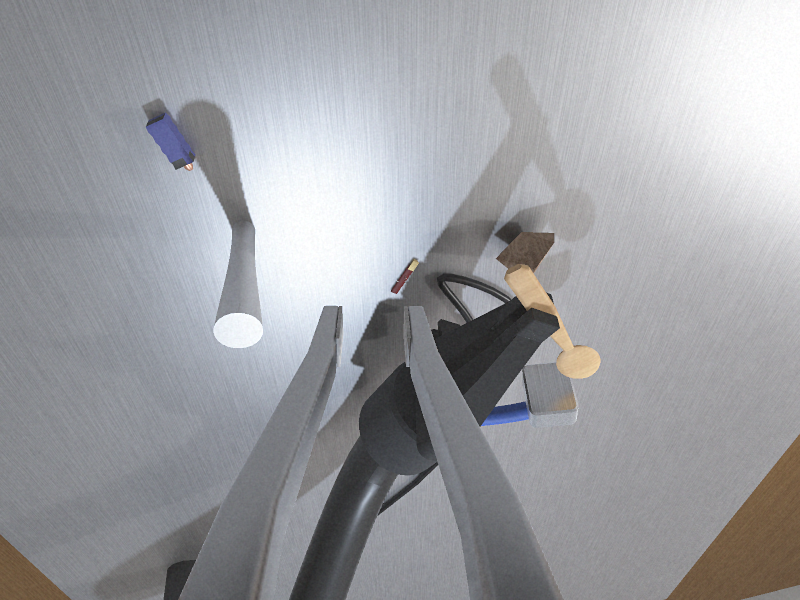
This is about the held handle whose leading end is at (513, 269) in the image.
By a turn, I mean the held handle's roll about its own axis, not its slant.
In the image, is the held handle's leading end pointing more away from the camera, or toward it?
Toward
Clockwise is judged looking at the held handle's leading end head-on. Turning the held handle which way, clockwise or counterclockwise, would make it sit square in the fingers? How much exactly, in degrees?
Clockwise, 7°
